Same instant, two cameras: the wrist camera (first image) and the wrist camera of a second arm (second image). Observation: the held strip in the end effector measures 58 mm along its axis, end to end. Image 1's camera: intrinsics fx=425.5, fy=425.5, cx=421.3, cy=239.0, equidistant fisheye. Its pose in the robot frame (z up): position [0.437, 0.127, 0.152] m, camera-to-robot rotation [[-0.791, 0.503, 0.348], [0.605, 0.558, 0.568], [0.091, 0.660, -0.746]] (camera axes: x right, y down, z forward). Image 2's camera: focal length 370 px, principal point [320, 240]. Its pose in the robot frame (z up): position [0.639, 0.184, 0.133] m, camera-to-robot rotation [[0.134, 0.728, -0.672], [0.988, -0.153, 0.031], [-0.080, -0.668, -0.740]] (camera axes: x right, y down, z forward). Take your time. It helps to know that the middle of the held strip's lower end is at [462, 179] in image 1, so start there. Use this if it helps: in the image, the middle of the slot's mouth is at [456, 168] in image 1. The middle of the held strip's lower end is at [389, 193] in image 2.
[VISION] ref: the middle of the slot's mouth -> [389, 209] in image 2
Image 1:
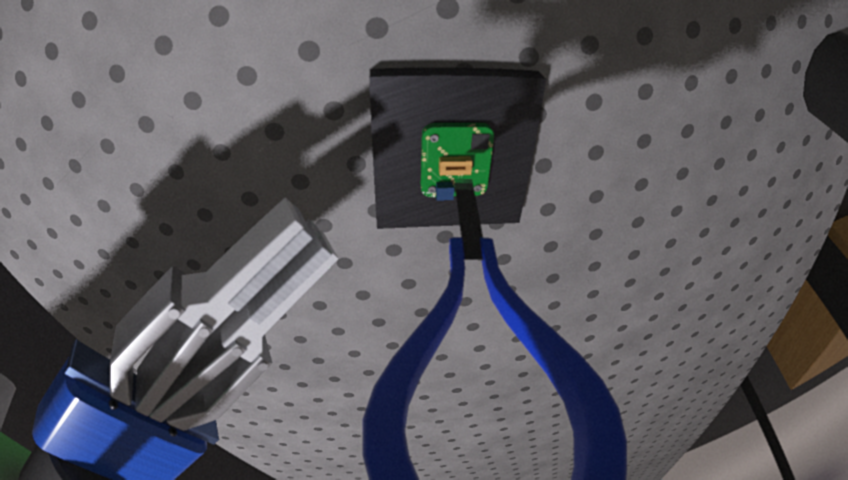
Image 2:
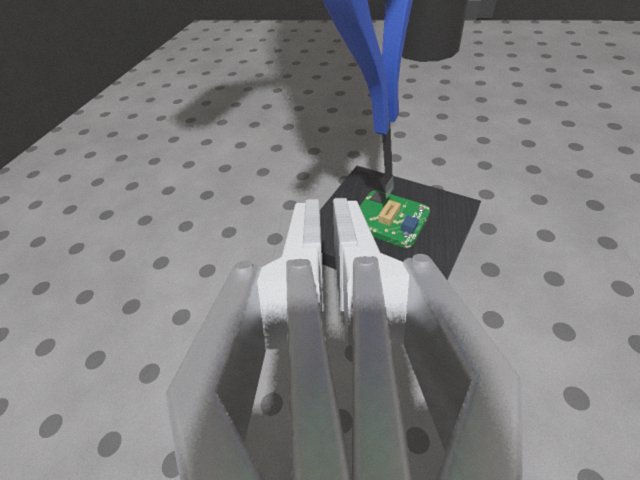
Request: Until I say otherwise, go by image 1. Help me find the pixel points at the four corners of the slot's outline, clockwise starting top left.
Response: [446, 167], [466, 166], [465, 169], [445, 170]
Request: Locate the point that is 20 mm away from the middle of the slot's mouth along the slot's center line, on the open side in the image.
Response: [462, 191]
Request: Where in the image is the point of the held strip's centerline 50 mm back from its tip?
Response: [473, 245]
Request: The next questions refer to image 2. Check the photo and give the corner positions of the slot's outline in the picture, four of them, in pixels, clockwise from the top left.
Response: [391, 204], [394, 205], [387, 215], [384, 214]
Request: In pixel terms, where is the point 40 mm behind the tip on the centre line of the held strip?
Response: [386, 136]
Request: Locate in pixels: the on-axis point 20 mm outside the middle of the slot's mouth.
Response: [391, 184]
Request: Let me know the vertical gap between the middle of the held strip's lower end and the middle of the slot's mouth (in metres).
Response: 0.0118 m
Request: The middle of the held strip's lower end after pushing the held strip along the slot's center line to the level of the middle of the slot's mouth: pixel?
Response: [388, 207]
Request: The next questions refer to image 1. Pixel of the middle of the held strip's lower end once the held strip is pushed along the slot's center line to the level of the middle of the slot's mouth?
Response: [458, 166]
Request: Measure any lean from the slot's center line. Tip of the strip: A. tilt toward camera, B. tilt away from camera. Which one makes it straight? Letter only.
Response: A
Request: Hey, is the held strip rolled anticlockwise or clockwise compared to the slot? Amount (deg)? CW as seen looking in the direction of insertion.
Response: clockwise, 2°
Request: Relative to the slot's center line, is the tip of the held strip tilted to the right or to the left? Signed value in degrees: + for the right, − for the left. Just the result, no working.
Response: 4
